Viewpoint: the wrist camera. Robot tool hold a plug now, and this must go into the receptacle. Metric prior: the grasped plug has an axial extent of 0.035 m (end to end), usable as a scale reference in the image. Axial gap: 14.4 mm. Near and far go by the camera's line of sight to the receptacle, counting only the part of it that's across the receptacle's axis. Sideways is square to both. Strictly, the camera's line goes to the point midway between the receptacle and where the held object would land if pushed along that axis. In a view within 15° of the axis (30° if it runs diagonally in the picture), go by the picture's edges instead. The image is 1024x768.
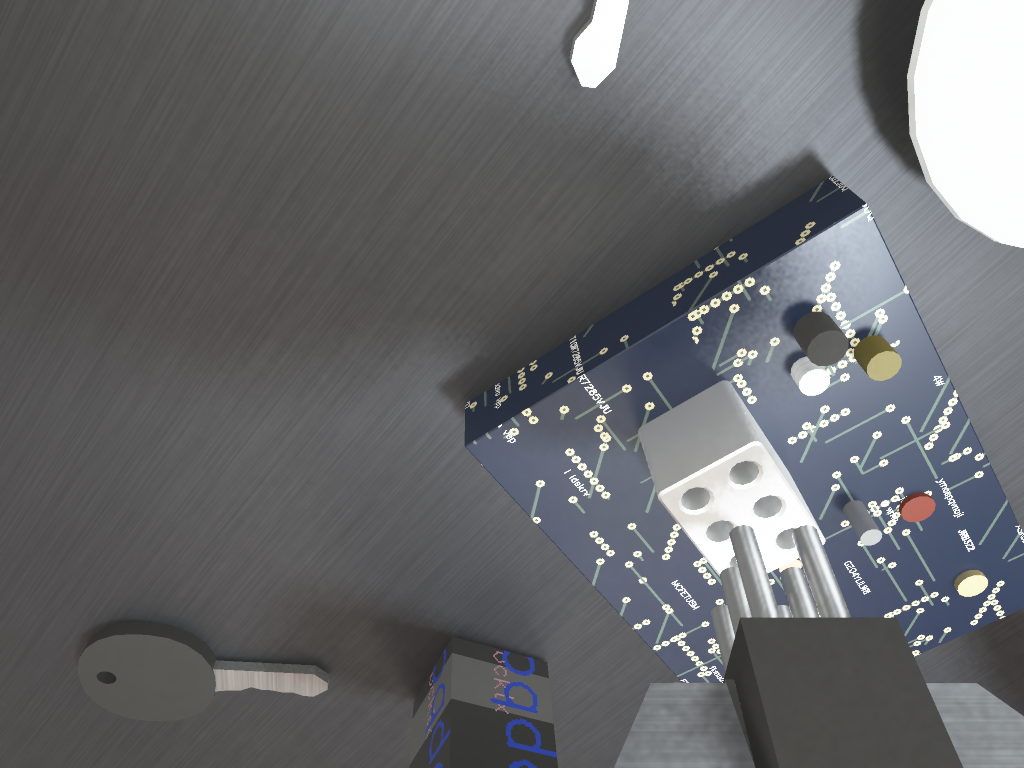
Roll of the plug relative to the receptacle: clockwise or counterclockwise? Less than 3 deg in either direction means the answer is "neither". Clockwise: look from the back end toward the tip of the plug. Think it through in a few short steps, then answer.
Across its tip, its midline runs from (723, 574) to (799, 574)
Matched to the receptacle, that would run from (726, 588) to (797, 560)
So it's rolled about 35° clockwise
=> Clockwise

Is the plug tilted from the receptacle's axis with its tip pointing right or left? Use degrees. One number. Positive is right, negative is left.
5

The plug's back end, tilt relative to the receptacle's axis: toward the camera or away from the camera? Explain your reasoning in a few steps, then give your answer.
If it were straight, the plug would be seen about 48° from end-on
It's seen about 52° from end-on
Its back end leans 52 - 48 = 4° away from the camera, so its tip points toward the camera
=> Away

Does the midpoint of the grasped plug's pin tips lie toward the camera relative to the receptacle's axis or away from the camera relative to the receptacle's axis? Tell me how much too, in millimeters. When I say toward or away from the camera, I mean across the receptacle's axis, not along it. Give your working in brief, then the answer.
Tip at (761, 574), receptacle at (744, 521)
Gap along the axis ≈ 14.4 mm
Pushed straight in, it lands at (732, 504)
Its miss has a component of 20.3 px toward the camera
Scale that way ≈ 4.95 px/mm
Offset = 20.3 / 4.95 = 4.1 mm
=> Toward, 4.1 mm
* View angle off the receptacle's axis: 45 deg
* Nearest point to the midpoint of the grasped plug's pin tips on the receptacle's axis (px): (775, 592)
